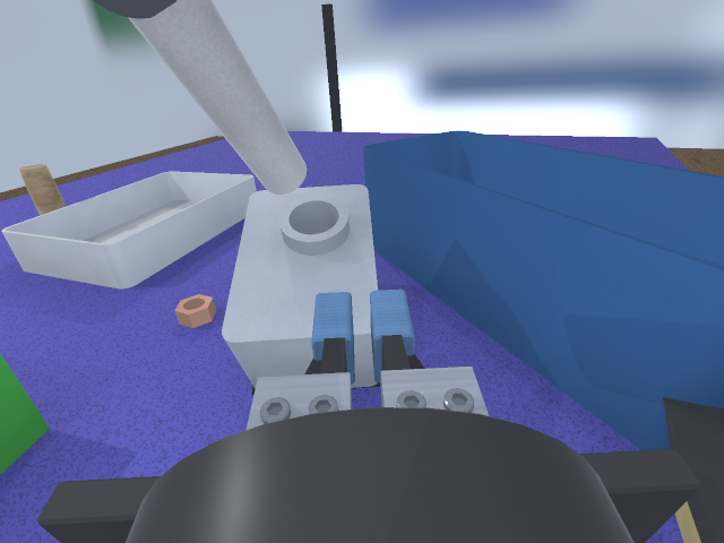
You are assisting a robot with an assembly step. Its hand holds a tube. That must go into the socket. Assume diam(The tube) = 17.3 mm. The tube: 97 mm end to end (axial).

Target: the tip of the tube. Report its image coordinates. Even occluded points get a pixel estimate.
(284, 174)

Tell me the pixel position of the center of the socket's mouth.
(313, 216)

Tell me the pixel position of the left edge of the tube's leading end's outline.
(262, 181)

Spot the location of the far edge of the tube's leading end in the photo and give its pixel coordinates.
(279, 156)

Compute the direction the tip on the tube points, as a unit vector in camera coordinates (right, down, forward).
[0.22, 0.35, 0.91]

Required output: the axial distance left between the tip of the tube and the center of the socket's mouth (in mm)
31 mm

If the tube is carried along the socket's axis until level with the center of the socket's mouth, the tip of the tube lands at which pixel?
(298, 234)

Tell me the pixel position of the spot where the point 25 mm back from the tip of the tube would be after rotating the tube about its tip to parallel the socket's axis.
(269, 108)

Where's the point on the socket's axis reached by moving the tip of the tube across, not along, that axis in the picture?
(302, 157)

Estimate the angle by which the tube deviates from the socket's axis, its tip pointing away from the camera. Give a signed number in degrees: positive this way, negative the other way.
16

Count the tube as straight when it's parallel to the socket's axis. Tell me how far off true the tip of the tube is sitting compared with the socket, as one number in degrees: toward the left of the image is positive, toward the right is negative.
-14°

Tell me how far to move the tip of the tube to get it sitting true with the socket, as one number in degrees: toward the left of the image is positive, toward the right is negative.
14°

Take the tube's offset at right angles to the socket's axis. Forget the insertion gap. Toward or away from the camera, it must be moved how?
Away from the camera
